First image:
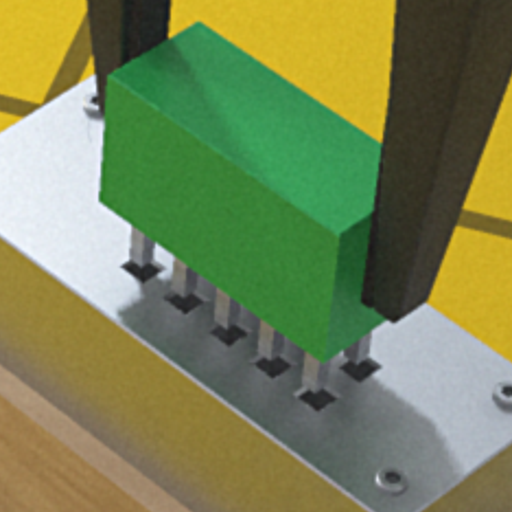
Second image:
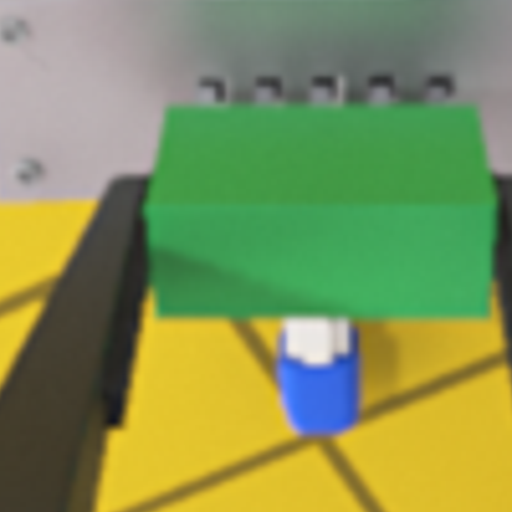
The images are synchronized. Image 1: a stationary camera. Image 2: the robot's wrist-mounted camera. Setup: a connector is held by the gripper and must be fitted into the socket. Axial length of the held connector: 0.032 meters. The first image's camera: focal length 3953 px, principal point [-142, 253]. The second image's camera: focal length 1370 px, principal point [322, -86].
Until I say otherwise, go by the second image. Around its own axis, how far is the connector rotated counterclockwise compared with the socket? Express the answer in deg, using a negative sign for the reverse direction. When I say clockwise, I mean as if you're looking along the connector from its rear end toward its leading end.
-1
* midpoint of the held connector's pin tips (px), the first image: [247, 306]
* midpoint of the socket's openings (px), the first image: [249, 316]
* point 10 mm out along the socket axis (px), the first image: [256, 262]
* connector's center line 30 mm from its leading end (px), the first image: [265, 137]
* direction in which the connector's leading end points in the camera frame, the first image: [-0.01, 0.73, 0.68]
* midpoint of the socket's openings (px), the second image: [325, 114]
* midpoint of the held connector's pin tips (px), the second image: [321, 120]
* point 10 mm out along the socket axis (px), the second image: [327, 154]
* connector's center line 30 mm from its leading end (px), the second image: [321, 253]
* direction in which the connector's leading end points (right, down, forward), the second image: [0.00, -0.40, 0.92]
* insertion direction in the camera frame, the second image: [-0.01, -0.40, 0.91]
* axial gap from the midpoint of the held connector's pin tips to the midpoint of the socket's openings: 1.4 mm
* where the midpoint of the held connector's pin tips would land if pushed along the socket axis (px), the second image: [321, 114]
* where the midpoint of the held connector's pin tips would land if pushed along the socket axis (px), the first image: [246, 313]
